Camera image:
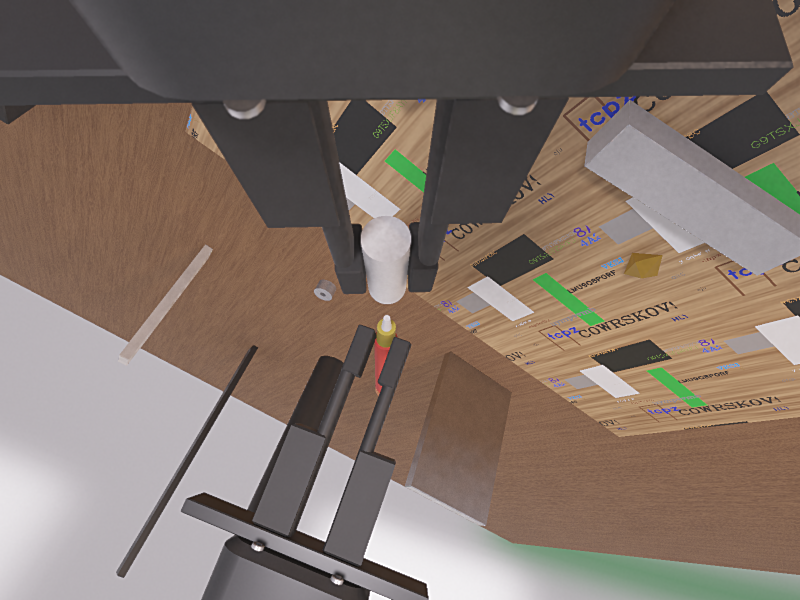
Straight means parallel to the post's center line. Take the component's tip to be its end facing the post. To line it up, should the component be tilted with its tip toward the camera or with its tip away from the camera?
Tilt it 8° with its tip toward the camera.
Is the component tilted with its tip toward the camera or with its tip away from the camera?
It's tilted 8° with its tip away from the camera.
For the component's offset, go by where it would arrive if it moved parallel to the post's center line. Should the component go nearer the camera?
Yes
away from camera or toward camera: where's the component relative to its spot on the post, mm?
away from camera, 2 mm
